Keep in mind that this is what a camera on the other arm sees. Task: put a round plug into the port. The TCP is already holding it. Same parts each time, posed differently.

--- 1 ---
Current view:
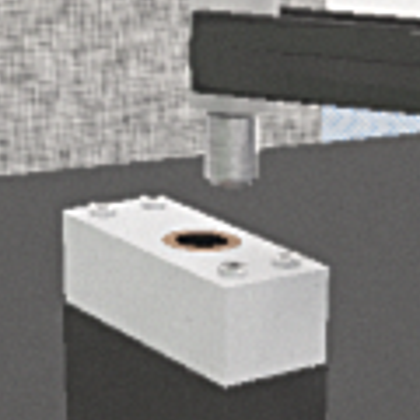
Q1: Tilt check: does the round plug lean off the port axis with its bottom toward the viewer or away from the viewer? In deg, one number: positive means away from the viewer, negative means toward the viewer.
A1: -4
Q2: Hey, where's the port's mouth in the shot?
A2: [201, 240]
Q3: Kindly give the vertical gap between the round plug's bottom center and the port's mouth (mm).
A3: 9.4

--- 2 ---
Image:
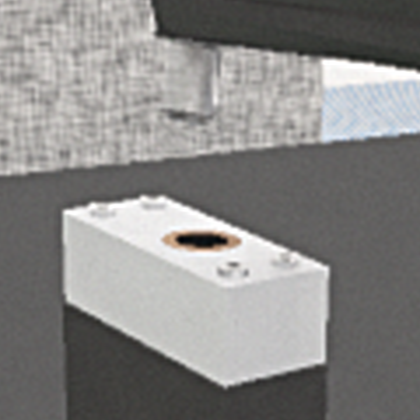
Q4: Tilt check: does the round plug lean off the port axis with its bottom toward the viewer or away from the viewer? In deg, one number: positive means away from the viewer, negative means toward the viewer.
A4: -16
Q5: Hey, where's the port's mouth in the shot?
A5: [201, 240]
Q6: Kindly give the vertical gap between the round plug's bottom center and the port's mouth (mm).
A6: 22.3

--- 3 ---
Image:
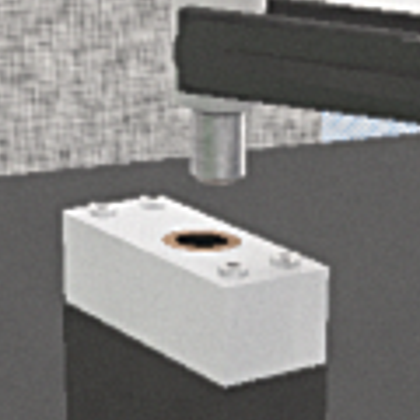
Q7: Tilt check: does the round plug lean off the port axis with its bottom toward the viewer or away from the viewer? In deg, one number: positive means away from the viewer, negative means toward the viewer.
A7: 0
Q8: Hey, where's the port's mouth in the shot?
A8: [201, 240]
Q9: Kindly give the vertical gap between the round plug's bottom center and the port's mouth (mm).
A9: 11.8

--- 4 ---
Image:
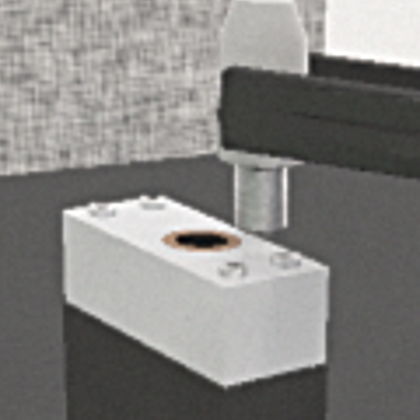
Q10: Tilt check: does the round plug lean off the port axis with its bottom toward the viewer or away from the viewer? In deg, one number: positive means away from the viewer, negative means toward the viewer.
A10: 0
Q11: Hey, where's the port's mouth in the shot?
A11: [201, 240]
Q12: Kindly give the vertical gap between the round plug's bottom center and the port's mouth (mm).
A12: 1.6

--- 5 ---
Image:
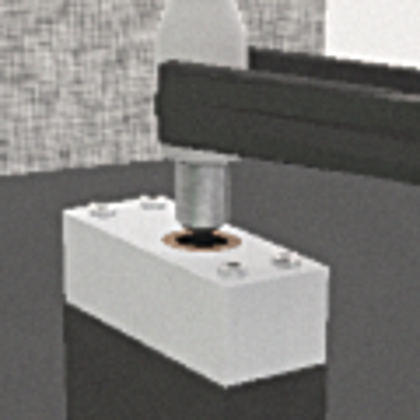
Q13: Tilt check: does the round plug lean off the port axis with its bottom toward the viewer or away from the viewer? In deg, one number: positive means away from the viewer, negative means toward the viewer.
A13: +1
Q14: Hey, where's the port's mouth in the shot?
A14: [201, 240]
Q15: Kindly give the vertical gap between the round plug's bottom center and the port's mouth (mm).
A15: 2.5

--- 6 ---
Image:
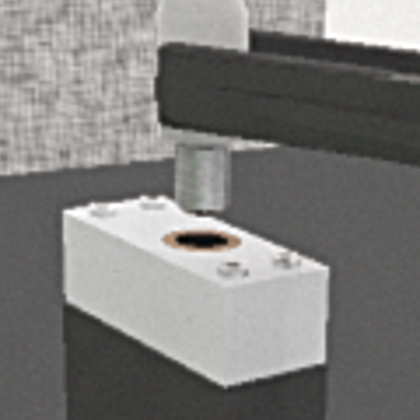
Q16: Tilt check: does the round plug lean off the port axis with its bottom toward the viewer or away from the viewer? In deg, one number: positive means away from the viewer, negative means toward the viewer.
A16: 0
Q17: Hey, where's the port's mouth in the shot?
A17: [201, 240]
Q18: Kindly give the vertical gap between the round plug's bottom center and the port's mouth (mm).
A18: 5.5
